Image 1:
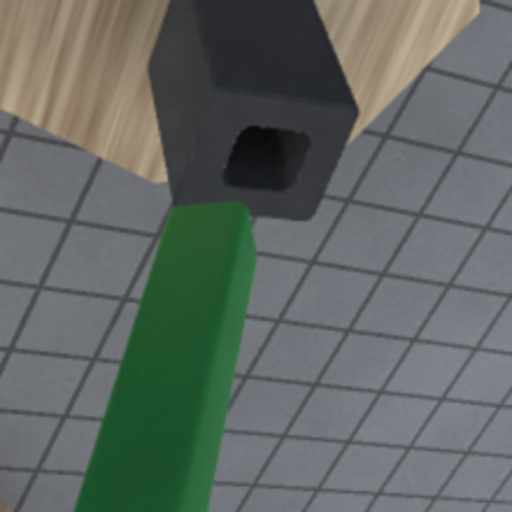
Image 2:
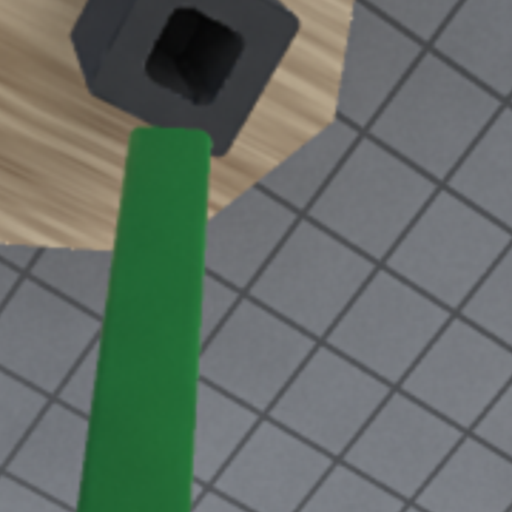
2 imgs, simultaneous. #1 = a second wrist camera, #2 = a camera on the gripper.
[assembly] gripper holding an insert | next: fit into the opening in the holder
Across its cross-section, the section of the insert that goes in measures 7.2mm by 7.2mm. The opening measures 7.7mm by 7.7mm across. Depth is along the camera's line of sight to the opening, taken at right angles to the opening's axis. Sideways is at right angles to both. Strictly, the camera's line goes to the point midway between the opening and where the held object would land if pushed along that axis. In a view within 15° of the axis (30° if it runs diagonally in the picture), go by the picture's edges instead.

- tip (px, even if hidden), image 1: x=213, y=234
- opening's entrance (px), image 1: x=267, y=159
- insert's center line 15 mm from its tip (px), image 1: x=183, y=351
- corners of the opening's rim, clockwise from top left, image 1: x=242, y=124, x=315, y=134, x=290, y=193, x=218, y=185
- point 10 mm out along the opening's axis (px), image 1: x=287, y=228
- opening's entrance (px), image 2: x=194, y=56
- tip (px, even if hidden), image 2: x=168, y=160
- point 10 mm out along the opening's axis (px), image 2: x=210, y=80
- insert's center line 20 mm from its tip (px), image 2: x=155, y=297
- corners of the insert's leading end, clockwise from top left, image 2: x=134, y=127, x=206, y=131, x=202, y=192, x=131, y=188
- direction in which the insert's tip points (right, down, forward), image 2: [0.11, -0.62, 0.78]
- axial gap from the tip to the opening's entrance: 12 mm
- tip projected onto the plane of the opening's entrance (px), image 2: x=152, y=125
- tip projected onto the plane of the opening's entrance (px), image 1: x=194, y=148

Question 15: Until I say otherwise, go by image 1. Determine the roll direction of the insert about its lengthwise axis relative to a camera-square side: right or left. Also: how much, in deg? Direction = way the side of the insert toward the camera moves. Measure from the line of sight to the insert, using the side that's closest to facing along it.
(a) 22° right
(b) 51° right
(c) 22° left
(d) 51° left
c

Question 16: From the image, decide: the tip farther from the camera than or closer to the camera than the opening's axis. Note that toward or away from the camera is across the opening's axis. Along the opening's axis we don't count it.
closer

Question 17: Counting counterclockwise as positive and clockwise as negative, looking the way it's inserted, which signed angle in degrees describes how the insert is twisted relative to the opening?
27°

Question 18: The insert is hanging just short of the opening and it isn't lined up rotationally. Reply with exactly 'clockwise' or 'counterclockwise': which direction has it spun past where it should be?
counterclockwise

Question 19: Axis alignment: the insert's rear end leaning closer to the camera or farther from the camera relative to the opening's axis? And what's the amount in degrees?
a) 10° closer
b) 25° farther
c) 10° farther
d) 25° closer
a

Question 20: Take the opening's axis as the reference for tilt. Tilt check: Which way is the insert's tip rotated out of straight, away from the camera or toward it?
The tip is rotated 10° away from the camera.

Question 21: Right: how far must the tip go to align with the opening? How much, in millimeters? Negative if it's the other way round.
7

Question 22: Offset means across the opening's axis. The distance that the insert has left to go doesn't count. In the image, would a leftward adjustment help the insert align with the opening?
No

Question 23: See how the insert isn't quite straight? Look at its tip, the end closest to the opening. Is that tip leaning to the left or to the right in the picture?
Right
